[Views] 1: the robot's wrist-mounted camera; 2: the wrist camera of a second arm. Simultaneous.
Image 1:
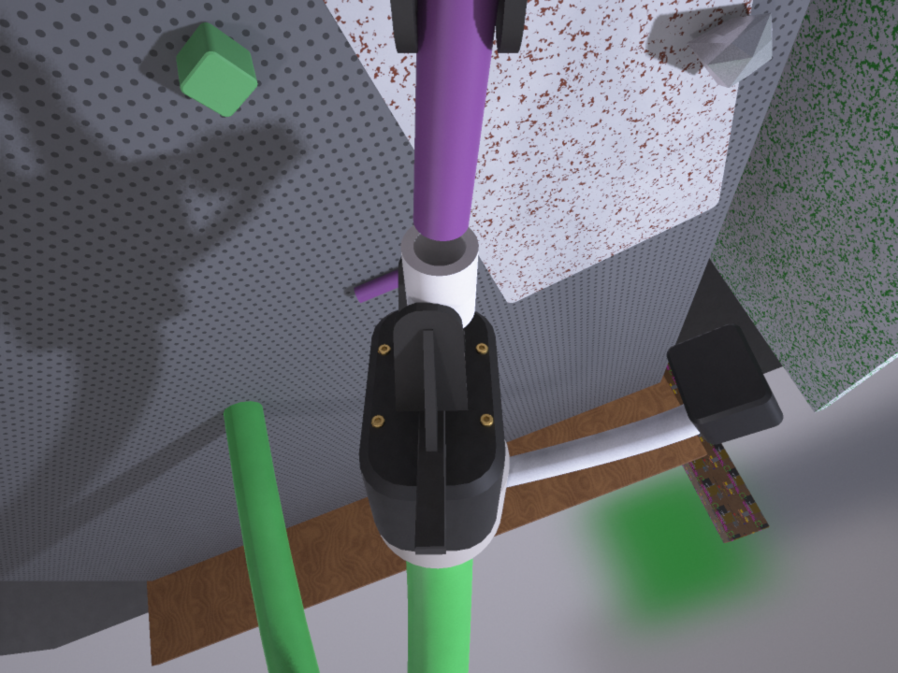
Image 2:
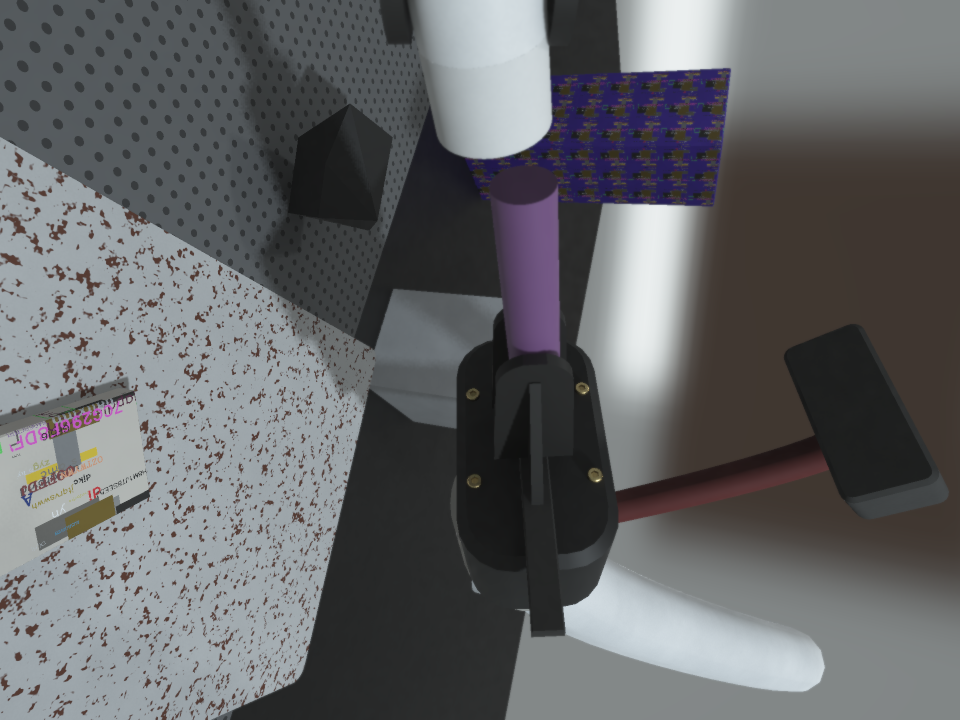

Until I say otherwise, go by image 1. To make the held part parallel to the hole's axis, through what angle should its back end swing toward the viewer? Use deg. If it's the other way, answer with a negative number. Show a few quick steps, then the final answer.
If it were straight, the held part would be seen about 45° from end-on
It's seen about 46° from end-on
Its back end leans 46 - 45 = 1° away from the viewer, so its tip points toward the viewer
=> 1

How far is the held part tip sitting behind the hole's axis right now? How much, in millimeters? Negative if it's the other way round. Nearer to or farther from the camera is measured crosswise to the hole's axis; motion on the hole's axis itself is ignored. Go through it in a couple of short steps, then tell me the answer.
Image 1: tip at (441, 220), hole at (439, 245)
Image 2: tip at (523, 184), hole at (493, 123)
Let g be the gap along the axis, d the offset away from image 1's camera, and s the offset to the right in image 1
s ≈ 0.5 mm
In image 1 it looks 6.4 mm out along the axis: 0.67 g + 0.74 d = 6.4
In image 2 it looks 4.5 mm across the axis (right is positive): -1.0 d - 0.06 s = 4.5
Solving: g = 14.6 mm, d = -4.5 mm
=> -4.5
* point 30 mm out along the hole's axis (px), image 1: (437, 160)
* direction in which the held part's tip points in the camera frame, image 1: [-0.08, 0.56, 0.82]
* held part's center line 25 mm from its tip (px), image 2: (529, 273)
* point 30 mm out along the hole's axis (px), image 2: (509, 239)
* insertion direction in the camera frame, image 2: [-0.13, -0.58, -0.80]
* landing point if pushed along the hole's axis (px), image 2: (517, 121)
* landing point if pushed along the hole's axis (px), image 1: (441, 257)
